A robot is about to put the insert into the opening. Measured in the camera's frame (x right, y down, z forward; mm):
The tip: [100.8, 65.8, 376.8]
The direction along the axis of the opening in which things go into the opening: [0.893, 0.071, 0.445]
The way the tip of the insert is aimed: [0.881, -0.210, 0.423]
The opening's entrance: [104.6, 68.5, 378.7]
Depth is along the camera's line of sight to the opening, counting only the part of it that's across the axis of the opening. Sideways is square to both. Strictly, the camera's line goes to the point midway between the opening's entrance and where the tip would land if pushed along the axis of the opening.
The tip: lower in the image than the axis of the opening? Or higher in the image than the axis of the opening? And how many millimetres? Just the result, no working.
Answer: 2 mm higher
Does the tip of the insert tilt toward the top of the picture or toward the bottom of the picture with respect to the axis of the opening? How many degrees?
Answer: 16° up
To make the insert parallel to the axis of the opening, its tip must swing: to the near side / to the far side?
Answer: far side
